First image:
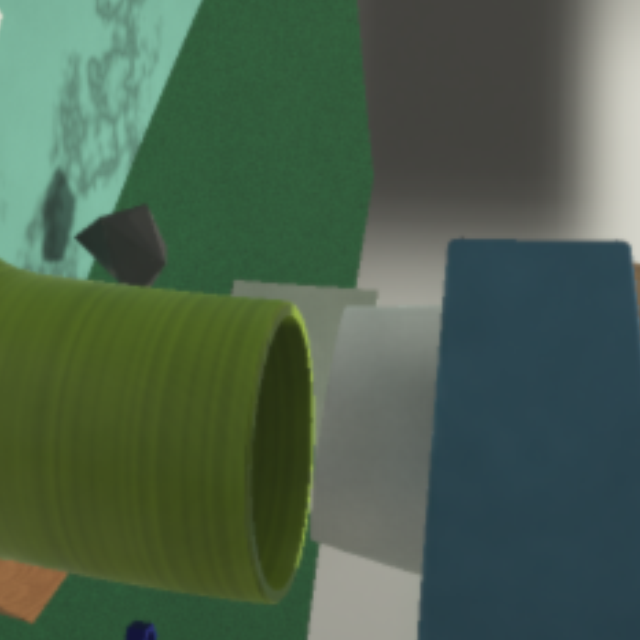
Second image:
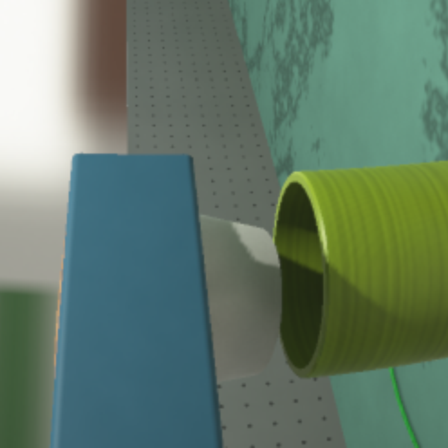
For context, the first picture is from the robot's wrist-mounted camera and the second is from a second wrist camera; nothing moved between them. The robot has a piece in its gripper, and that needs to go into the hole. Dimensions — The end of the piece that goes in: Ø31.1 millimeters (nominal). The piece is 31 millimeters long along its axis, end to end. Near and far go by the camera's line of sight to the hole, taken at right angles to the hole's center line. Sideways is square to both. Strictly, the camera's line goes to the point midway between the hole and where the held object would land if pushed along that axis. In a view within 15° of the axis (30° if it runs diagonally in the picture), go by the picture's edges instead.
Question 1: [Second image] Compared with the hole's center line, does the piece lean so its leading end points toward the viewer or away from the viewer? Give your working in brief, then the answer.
If it were straight, the piece would be seen about 79° from end-on
It's seen about 71° from end-on
Its tail end leans 79 - 71 = 8° toward the viewer, so its leading end points away from the viewer
So: away
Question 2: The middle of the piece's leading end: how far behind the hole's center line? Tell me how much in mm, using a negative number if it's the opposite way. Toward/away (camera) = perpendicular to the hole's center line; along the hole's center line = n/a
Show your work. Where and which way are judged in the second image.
The second image: leading end at [254, 301], hole at [295, 275]
The first image: leading end at [329, 423], hole at [285, 453]
Let g be the gap along the axis, d the offset away from the second image's camera, and s the offset downward in the second image
s ≈ 4.1 mm
In the second image it looks 6.9 mm out along the axis: 0.97 g + 0.25 d = 6.9
In the first image it looks -3.7 mm across the axis (down is positive): -0.92 d + 0.38 s = -3.7
Solving: g = 5.6 mm, d = 5.7 mm
So: 5.7
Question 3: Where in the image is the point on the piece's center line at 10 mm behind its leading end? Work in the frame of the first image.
[425, 438]
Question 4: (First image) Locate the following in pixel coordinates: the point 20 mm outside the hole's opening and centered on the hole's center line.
[468, 464]
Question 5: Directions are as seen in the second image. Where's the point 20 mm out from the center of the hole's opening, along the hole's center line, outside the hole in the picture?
[171, 280]
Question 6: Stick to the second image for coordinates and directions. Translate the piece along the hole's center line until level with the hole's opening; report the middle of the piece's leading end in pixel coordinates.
[287, 299]
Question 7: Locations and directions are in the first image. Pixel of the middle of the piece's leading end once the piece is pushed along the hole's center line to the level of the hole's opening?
[276, 418]
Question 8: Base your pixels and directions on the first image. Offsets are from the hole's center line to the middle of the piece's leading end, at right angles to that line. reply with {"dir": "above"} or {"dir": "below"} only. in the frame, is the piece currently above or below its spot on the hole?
{"dir": "above"}
